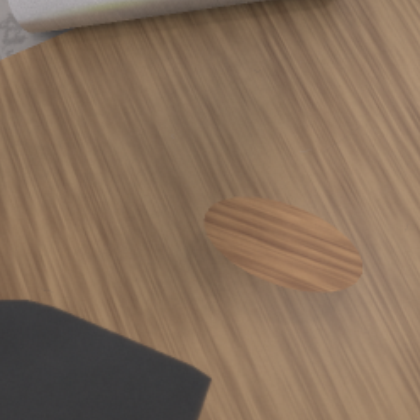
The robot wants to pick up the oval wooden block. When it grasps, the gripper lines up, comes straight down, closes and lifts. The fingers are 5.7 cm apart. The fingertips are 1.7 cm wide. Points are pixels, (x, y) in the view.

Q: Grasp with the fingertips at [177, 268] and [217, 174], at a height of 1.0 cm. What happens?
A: It slips out as the fingers close.
